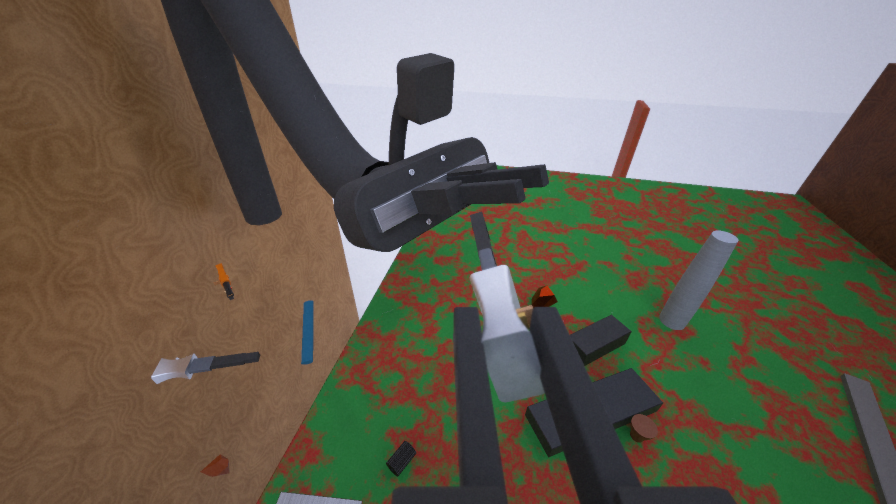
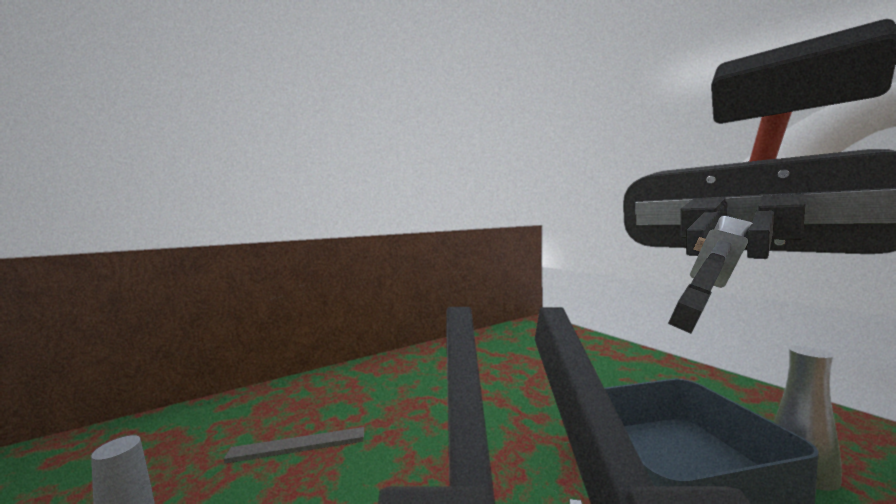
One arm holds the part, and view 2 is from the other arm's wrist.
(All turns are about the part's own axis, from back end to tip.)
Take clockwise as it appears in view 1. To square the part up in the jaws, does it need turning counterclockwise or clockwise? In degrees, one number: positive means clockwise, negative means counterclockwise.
18.9

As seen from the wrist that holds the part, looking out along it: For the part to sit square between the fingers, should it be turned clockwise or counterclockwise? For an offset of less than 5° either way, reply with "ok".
clockwise
